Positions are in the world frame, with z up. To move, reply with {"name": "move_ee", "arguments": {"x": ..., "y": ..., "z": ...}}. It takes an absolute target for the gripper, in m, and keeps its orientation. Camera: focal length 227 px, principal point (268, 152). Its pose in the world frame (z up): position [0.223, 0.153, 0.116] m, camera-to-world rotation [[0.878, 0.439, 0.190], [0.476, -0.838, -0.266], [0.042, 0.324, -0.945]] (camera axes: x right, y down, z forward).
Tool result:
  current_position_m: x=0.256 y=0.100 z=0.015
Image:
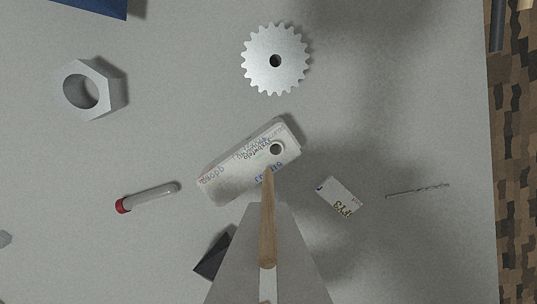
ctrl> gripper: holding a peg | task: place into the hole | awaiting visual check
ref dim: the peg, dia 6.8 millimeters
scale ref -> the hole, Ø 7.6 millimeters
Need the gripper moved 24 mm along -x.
{"name": "move_ee", "arguments": {"x": 0.232, "y": 0.100, "z": 0.015}}
